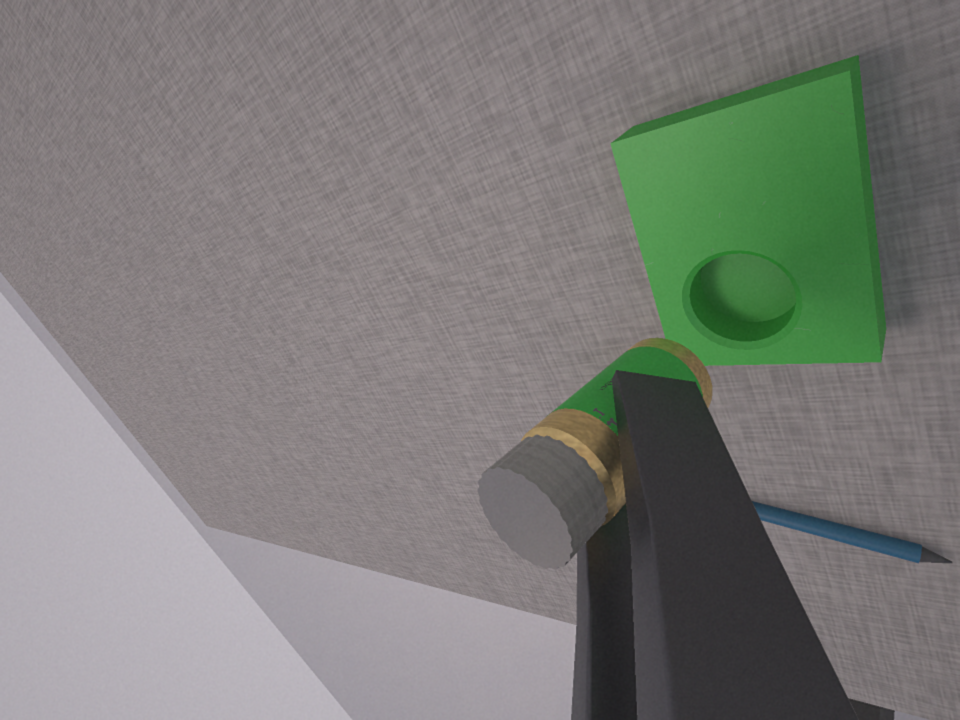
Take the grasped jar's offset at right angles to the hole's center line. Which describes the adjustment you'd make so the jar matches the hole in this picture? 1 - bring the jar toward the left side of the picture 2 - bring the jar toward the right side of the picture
2

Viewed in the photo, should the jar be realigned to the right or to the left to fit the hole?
Right

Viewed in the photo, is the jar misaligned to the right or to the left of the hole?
Left

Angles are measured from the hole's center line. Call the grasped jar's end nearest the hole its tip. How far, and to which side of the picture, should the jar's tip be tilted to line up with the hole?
10° to the left

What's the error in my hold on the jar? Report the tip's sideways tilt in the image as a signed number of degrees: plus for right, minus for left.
10°

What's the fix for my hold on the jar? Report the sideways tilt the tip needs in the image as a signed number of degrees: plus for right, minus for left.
-10°

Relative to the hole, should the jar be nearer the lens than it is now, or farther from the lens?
Farther

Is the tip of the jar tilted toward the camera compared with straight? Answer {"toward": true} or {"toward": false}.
{"toward": false}

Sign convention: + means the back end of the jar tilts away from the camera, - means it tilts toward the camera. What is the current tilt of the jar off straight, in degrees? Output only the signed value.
-3
